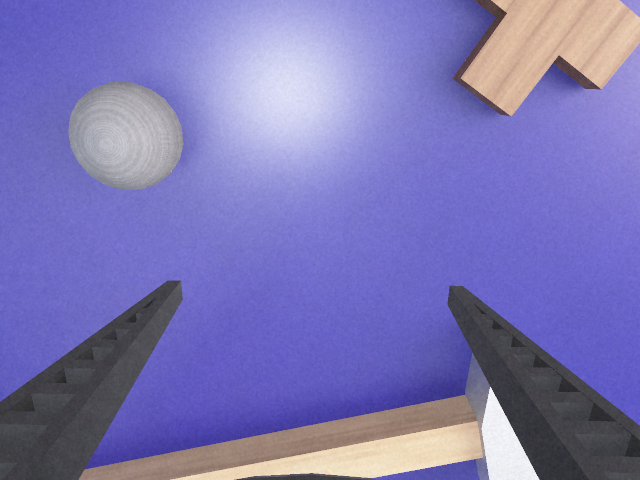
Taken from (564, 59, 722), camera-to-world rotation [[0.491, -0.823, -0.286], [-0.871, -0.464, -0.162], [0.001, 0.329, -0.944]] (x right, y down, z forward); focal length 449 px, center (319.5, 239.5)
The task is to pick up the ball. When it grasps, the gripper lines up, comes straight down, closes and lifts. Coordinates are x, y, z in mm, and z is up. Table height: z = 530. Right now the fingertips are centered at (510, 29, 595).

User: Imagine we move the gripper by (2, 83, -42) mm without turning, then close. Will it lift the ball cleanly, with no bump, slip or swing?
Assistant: Yes.
